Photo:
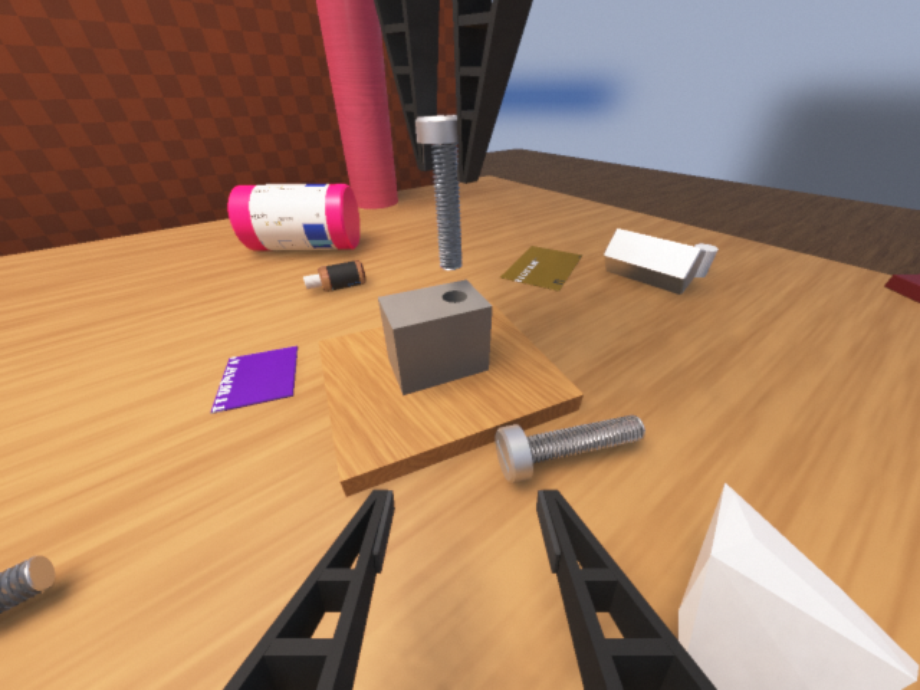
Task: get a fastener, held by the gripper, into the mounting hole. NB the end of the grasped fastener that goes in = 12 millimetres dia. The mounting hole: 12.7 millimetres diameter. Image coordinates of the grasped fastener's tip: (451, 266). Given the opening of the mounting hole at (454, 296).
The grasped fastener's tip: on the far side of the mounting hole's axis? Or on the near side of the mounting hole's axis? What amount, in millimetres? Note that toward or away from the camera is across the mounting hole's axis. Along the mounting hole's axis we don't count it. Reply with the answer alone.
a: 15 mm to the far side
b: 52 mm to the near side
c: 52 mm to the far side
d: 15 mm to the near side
a

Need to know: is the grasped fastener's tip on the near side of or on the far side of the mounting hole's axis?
far side

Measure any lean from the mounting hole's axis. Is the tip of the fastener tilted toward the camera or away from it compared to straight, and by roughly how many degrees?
Toward the camera, 2°

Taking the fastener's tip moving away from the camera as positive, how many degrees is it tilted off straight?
-2°
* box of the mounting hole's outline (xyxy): [442, 290, 467, 302]
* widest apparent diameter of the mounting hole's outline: 25 px
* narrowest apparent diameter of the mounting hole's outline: 12 px
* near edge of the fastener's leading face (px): (451, 270)
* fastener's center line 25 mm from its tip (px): (448, 216)
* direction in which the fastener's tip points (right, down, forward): [0.04, 0.82, 0.58]
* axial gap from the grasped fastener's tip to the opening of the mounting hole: 9 mm
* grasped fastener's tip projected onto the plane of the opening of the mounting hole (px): (451, 283)
